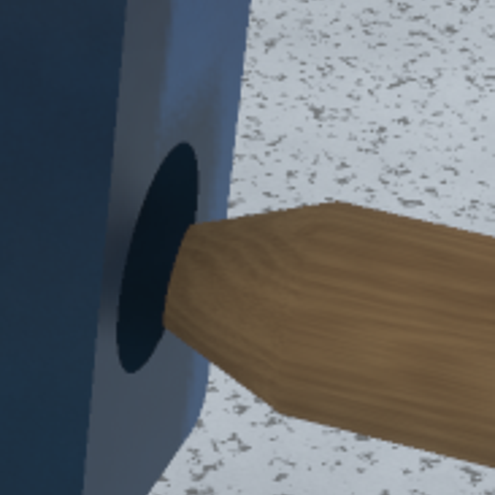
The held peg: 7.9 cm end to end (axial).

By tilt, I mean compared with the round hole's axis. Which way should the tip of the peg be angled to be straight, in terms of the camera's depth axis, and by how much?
Away from the camera, 6°
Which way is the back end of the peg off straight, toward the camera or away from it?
Away from the camera, by 6°.
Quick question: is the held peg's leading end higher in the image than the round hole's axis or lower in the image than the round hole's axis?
Lower
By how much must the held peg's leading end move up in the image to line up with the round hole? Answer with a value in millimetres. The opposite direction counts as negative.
1.5
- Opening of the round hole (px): (158, 258)
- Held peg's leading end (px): (179, 276)
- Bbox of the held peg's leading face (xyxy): [163, 224, 195, 328]
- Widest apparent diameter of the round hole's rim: 237 px
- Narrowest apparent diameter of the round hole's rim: 60 px
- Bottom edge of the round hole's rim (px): (130, 373)
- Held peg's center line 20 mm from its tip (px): (345, 316)
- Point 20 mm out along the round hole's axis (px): (321, 295)
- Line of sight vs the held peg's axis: 82°
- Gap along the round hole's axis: 3.0 mm
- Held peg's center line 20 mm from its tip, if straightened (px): (343, 313)
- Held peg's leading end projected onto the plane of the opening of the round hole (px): (155, 270)
